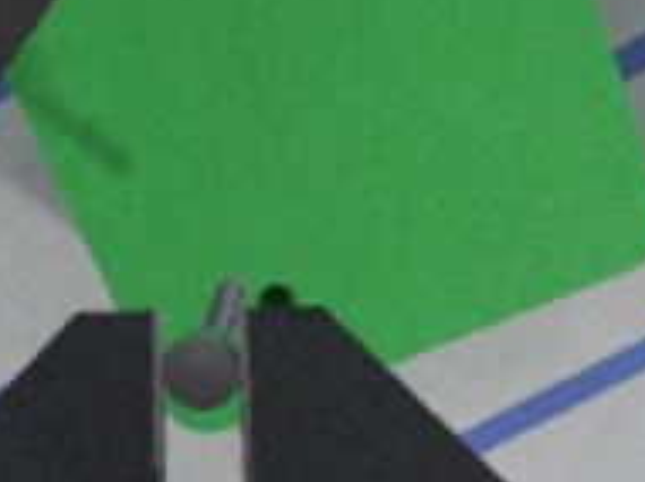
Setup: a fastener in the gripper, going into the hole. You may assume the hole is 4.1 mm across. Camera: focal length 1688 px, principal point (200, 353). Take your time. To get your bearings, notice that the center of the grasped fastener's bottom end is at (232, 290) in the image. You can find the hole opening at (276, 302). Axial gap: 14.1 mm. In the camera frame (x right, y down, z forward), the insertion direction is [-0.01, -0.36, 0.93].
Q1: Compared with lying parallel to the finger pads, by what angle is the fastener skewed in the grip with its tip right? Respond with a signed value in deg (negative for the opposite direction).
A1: 8
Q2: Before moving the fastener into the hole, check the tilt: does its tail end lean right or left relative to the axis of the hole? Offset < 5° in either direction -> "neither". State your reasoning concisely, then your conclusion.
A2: Tip at (232, 290)
20 mm back along its center line: (208, 353)
If it were straight, that would be at (239, 363)
The difference has a component of 29.1 px left
At about 11.03 px/mm, that's 29.1 / 11.03 = 2.6 mm
Its tail end leans asin(2.6 / 20) = 7° that way, so its tip points right
Answer: Left
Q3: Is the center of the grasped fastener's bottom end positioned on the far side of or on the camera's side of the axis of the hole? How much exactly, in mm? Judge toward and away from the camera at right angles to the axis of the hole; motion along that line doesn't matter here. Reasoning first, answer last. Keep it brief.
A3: Tip at (232, 290), hole at (276, 302)
Gap along the axis ≈ 14.1 mm
Pushed straight in, it lands at (228, 248)
Its miss has a component of 59.6 px towards the camera
Scale that way ≈ 8.59 px/mm
Offset = 59.6 / 8.59 = 6.9 mm
Answer: 6.9 mm to the camera's side
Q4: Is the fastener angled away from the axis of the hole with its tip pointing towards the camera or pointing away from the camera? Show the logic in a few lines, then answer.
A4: Tip at (232, 290)
20 mm back along its center line: (208, 353)
If it were straight, that would be at (239, 363)
The difference has a component of 13.4 px towards the camera
At about 10.26 px/mm, that's 13.4 / 10.26 = 1.3 mm
Its tail end leans asin(1.3 / 20) = 4° that way, so its tip points away from the camera
Answer: Away
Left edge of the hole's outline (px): (258, 304)
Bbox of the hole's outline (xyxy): [257, 284, 294, 319]
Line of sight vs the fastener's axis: 18°
